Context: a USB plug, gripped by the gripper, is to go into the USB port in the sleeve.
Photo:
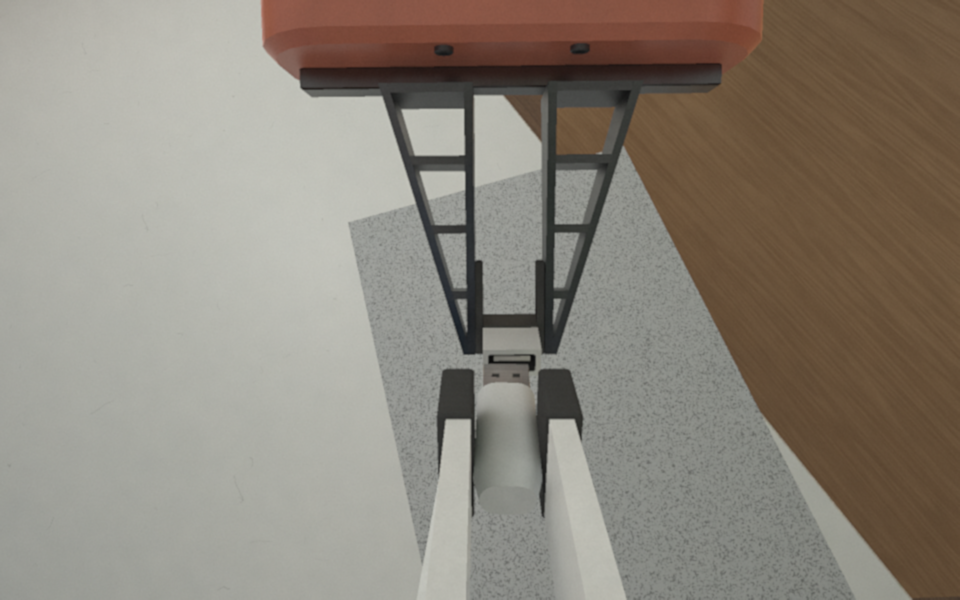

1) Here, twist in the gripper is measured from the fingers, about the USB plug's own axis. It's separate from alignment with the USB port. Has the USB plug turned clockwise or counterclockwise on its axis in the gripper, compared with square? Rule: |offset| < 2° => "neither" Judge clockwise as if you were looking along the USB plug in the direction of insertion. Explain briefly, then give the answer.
Across its tip, its midline runs from (482, 370) to (528, 371)
Square in the fingers, that would run from (482, 370) to (528, 371)
So it's rolled about 0°
=> neither
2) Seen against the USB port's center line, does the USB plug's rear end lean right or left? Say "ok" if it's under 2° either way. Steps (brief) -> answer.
Tip at (505, 370)
30 mm back along its center line: (506, 444)
If it were straight, that would be at (509, 440)
The difference has a component of 2.4 px left
At about 4.53 px/mm, that's 2.4 / 4.53 = 0.5 mm
Its rear end leans asin(0.5 / 30) = 1° that way, so its tip points right
=> ok
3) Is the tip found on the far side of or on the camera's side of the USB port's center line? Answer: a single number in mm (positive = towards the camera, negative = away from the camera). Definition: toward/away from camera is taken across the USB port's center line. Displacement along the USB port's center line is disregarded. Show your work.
Tip at (505, 370), USB port at (511, 362)
Gap along the axis ≈ 2.1 mm
Pushed straight in, it lands at (505, 366)
Its miss has a component of 3.5 px away from the camera
Scale that way ≈ 3.25 px/mm
Offset = 3.5 / 3.25 = 1.1 mm
=> -1.1
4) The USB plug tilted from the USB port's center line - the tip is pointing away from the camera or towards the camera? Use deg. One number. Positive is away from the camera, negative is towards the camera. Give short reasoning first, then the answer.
If it were straight, the USB plug would be seen about 31° from end-on
It's seen about 33° from end-on
Its rear end leans 33 - 31 = 2° away from the camera, so its tip points towards the camera
=> -2
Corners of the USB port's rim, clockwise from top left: (488, 354), (536, 354), (535, 371), (488, 371)
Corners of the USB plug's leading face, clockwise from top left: (482, 363), (528, 363), (527, 378), (482, 377)
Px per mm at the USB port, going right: 3.7
